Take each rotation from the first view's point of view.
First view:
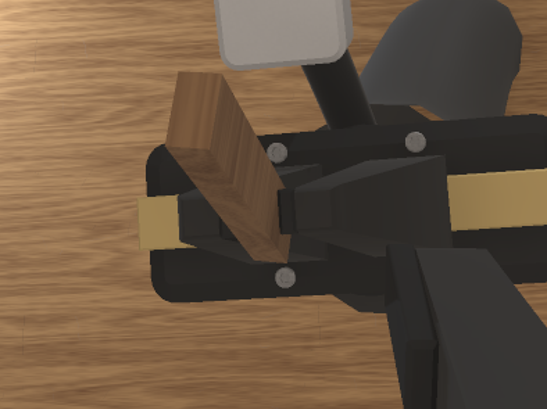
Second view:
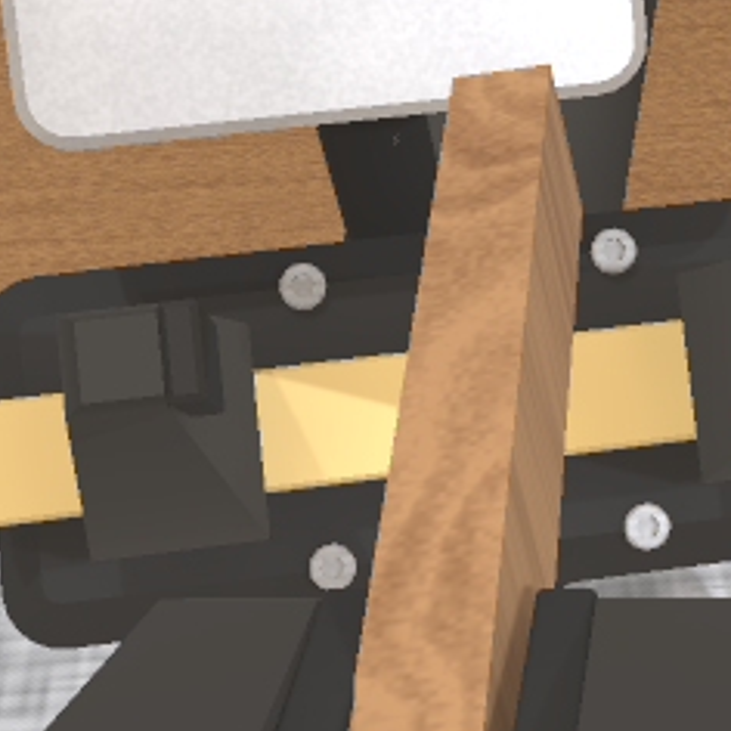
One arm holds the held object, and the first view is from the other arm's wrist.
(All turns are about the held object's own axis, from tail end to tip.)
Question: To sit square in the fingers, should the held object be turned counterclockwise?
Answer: Yes
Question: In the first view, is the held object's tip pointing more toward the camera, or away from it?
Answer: Toward
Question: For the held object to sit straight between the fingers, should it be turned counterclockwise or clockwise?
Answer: Counterclockwise
